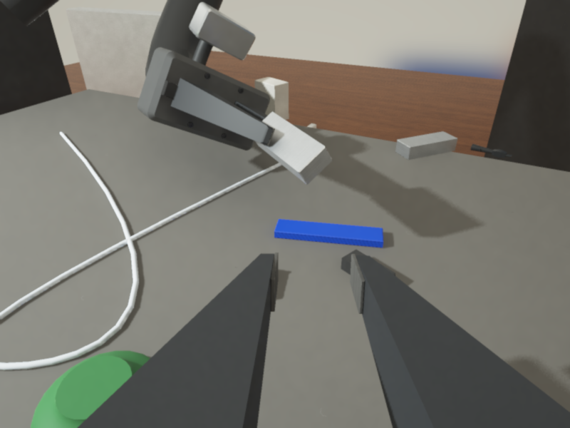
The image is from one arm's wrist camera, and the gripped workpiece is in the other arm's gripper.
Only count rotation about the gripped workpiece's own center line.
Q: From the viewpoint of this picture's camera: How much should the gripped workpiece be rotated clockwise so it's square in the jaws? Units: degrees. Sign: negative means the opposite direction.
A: -27
